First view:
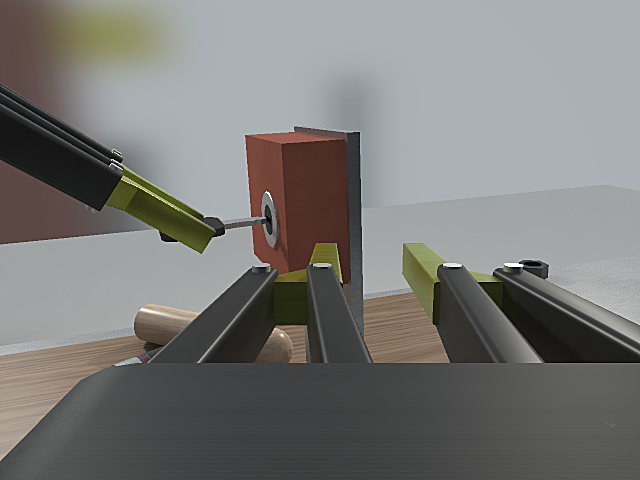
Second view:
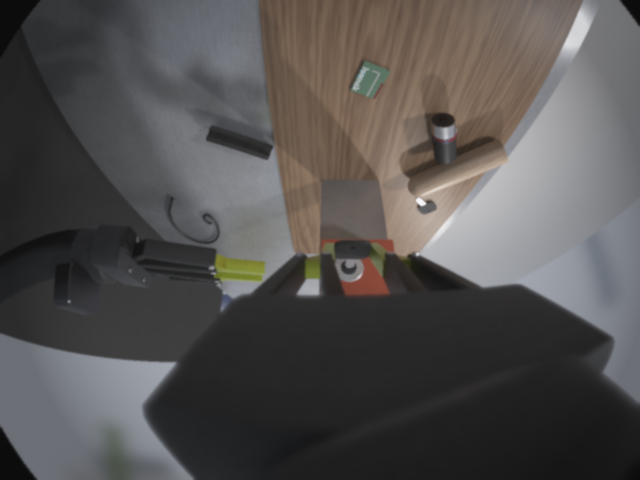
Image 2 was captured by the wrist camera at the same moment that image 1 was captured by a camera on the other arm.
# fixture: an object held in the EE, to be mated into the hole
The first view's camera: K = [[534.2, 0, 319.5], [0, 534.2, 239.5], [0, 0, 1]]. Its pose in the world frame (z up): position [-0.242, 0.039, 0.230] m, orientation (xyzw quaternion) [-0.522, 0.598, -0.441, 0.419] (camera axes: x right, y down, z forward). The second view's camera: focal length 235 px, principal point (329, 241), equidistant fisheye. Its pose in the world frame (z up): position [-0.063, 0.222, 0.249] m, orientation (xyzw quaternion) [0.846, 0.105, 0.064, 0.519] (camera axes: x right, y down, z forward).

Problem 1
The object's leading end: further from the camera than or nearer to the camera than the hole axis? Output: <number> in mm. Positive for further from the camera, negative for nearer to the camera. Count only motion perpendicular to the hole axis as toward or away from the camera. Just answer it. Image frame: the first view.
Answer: 0.0
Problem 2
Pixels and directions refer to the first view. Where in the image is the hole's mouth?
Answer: (268, 219)
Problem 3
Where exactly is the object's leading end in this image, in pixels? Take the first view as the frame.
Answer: (266, 220)
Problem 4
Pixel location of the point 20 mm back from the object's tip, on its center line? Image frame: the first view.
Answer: (222, 225)
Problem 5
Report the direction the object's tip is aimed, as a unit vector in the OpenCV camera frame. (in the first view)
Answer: [0.94, -0.13, 0.32]
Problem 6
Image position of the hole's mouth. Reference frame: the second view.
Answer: (348, 267)
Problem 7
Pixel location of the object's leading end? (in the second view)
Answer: (348, 266)
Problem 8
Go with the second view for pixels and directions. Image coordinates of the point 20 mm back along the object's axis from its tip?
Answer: (350, 257)
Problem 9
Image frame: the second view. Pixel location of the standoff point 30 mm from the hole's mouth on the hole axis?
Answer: (351, 253)
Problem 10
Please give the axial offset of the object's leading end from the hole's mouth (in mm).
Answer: 1.2
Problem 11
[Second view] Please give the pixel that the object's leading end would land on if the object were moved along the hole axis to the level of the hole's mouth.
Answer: (348, 267)
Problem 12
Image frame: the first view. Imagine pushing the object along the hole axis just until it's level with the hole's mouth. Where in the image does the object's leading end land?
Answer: (268, 219)
